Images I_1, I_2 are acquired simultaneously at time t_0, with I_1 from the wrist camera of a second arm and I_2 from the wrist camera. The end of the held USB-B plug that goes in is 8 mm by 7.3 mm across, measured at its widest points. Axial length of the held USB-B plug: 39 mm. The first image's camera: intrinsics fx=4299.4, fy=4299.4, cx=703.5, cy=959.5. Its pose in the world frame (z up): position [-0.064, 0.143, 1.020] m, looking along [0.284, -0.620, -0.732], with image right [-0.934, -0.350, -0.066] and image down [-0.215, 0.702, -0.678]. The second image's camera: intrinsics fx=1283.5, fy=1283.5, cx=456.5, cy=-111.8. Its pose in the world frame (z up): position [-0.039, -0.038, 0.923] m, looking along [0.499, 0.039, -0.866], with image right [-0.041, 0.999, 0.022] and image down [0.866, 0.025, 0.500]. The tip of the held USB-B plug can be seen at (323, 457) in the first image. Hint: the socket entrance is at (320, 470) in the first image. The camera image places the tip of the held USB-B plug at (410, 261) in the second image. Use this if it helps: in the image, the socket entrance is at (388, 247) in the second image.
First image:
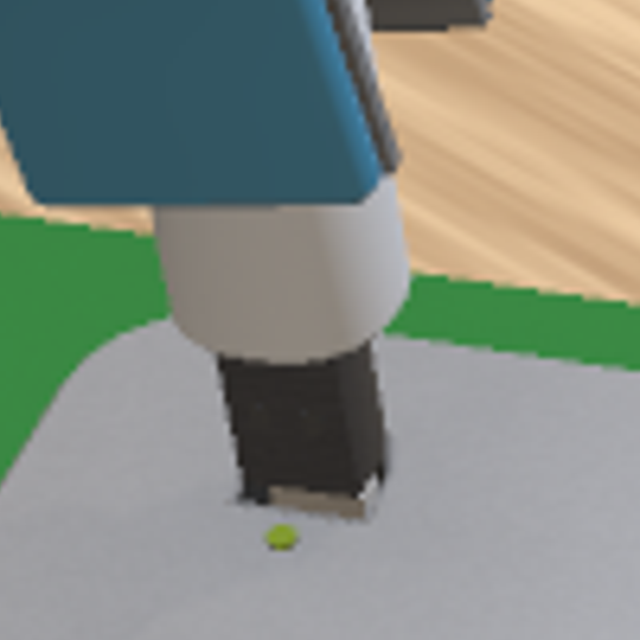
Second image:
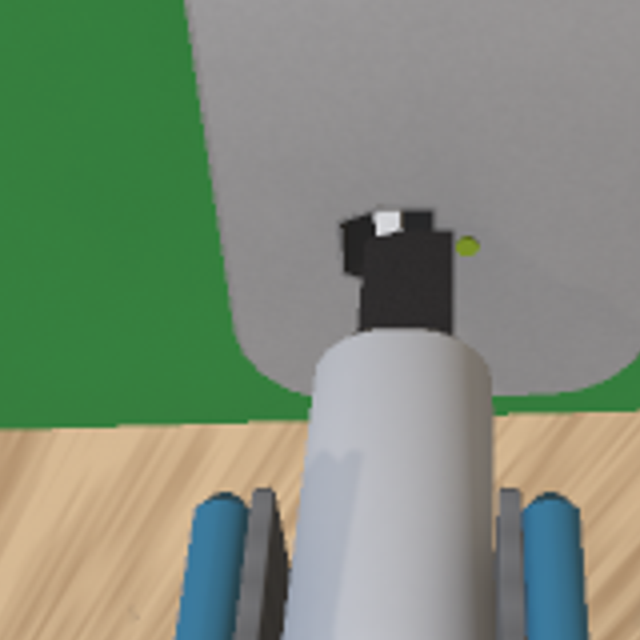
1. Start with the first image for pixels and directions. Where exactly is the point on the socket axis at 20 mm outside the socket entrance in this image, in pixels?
(276, 216)
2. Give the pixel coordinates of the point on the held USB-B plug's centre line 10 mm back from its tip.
(298, 327)
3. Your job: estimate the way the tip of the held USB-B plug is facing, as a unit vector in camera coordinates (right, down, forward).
[0.09, 0.71, 0.70]
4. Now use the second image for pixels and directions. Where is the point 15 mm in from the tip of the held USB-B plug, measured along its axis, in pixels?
(402, 421)
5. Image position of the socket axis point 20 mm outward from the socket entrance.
(382, 452)
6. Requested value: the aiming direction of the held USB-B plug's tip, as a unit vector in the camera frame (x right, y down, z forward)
[0.01, -0.53, 0.85]
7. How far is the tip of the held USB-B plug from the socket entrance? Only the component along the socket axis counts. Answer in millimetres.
3 mm
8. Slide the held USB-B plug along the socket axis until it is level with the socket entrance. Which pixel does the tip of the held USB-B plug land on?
(411, 234)
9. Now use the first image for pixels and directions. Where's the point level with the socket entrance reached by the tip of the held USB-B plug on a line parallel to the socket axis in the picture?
(329, 494)
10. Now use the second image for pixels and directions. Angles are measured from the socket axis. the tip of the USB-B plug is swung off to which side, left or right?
right
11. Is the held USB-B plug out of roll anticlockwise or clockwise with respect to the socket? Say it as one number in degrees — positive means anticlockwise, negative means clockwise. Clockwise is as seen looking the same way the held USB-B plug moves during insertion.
-1
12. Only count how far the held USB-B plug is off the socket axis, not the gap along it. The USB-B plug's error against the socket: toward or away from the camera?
Toward
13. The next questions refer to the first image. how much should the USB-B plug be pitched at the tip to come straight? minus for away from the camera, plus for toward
-3°
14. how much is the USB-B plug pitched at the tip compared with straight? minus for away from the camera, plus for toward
+3°
